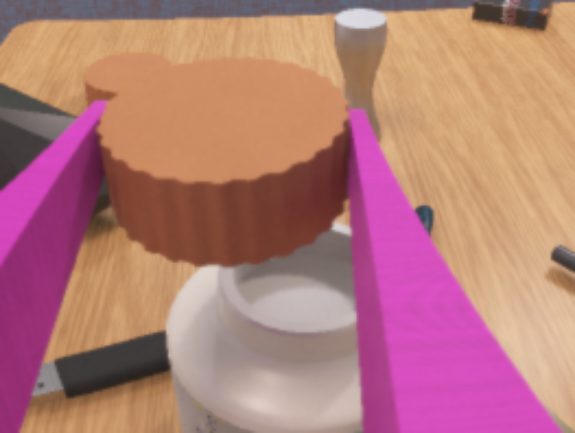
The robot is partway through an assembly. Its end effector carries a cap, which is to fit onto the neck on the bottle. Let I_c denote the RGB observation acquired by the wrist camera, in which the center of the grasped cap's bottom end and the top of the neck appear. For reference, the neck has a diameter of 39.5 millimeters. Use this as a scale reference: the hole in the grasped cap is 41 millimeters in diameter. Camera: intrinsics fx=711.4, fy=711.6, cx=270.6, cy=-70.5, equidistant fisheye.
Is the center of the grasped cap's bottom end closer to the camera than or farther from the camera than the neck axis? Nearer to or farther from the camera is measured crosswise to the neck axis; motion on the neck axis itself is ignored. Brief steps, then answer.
Lower end at (230, 189), neck at (306, 271)
Gap along the axis ≈ 28.0 mm
Pushed straight on, it lands at (236, 291)
Its miss has a component of 18.7 px closer to the camera
Scale that way ≈ 3.05 px/mm
Offset = 18.7 / 3.05 = 6.1 mm
Final answer: closer
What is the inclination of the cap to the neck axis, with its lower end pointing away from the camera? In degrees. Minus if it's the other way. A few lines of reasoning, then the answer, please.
If it were straight, the cap would be seen about 54° from end-on
It's seen about 54° from end-on
Its top leans 54 - 54 = 0°
Final answer: 0
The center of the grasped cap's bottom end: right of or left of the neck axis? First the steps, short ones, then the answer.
Lower end at (230, 189), neck at (306, 271)
Gap along the axis ≈ 28.0 mm
Pushed straight on, it lands at (236, 291)
Its miss has a component of 70.4 px left
Scale that way ≈ 4.62 px/mm
Offset = 70.4 / 4.62 = 15.2 mm
Final answer: left
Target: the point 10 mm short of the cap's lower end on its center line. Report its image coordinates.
(225, 146)
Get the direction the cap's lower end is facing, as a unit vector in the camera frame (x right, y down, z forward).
[0.05, 0.96, 0.26]
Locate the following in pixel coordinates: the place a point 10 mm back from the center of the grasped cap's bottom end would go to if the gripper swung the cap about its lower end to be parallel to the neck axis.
(227, 146)
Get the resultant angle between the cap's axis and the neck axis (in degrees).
2
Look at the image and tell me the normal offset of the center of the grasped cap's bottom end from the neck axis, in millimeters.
16.4
